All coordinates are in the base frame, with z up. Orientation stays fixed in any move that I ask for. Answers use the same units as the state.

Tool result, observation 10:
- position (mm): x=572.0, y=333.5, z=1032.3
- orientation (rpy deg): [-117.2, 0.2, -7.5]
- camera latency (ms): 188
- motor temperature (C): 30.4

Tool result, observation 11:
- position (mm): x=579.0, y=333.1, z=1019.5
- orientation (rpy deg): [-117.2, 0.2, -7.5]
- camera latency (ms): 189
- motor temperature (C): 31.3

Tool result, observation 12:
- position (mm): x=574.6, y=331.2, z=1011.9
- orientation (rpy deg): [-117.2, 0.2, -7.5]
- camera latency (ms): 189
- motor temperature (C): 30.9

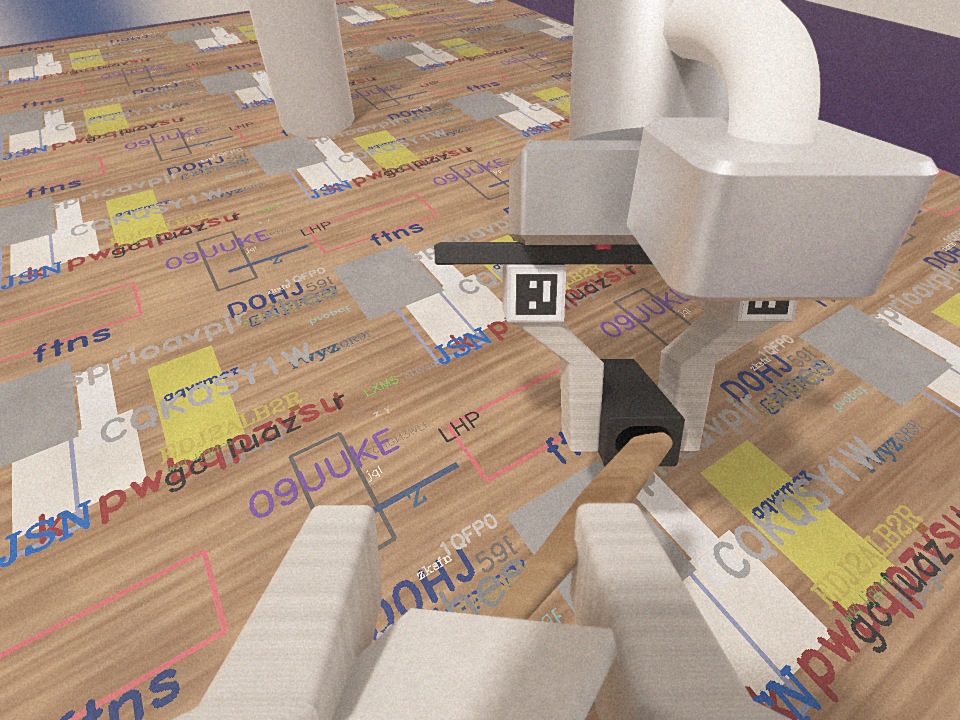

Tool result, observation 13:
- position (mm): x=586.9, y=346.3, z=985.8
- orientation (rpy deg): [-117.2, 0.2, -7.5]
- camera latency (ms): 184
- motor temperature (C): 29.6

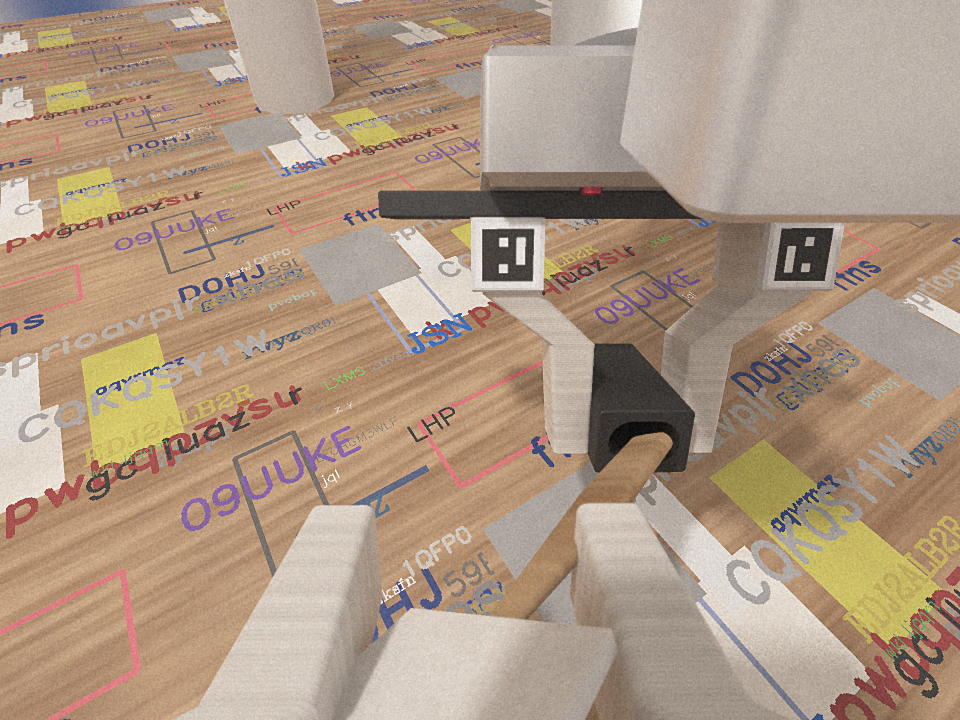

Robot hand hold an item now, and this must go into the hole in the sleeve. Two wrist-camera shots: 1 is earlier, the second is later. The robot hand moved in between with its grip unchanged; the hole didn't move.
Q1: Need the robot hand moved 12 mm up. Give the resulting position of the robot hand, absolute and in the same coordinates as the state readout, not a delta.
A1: x=586.9, y=346.3, z=997.8

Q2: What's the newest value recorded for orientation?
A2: [-117.2, 0.2, -7.5]

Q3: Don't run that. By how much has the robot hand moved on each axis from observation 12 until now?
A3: x=12.3, y=15.1, z=-26.1
